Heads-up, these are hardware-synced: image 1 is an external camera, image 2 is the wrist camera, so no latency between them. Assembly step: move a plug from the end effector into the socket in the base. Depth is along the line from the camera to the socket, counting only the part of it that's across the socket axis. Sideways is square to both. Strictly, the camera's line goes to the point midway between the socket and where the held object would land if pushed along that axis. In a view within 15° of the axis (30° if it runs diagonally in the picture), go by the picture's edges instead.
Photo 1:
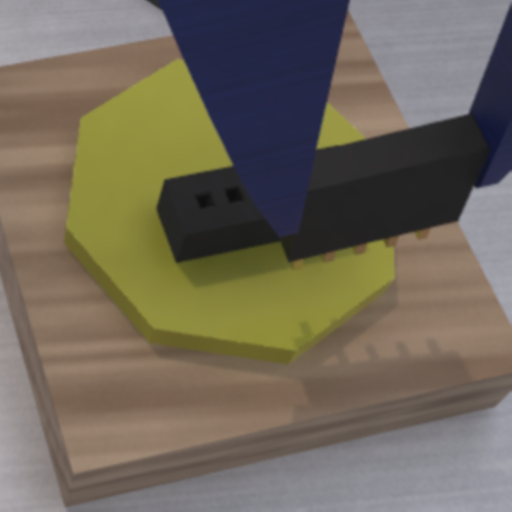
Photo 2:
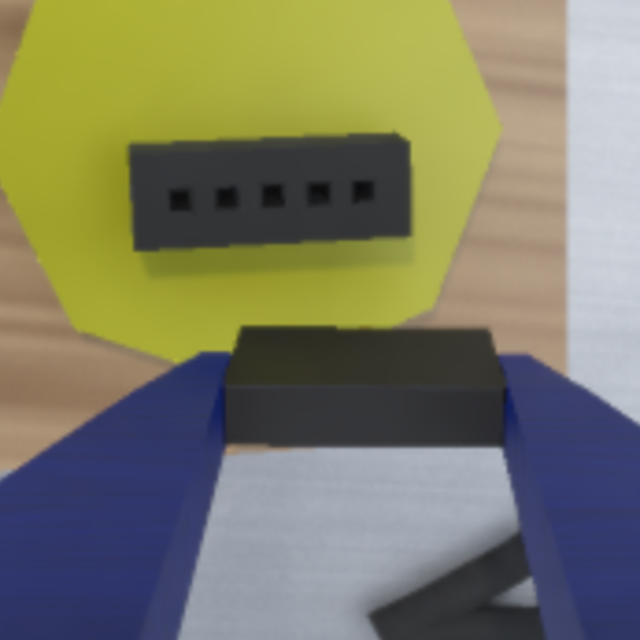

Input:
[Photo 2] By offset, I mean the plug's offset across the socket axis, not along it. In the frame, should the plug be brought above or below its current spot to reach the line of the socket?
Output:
Above

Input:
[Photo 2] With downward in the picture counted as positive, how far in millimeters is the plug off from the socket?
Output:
+15.2 mm

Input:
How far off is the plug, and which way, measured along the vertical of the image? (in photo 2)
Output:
15.2 mm toward the bottom

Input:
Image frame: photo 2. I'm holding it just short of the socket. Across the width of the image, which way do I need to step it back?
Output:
To the left.

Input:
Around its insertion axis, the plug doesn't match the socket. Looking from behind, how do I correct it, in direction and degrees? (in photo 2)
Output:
Counter-clockwise by 2°

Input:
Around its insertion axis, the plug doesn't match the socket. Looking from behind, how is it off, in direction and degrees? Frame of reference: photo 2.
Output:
Clockwise by 2°

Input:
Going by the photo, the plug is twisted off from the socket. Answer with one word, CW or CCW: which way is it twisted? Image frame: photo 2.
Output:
CW

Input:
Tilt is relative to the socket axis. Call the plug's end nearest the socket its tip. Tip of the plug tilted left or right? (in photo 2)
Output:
Right

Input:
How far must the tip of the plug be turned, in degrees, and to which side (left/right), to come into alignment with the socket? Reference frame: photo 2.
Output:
9 degrees, left

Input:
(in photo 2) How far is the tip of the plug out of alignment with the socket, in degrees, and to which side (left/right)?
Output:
9 degrees, right
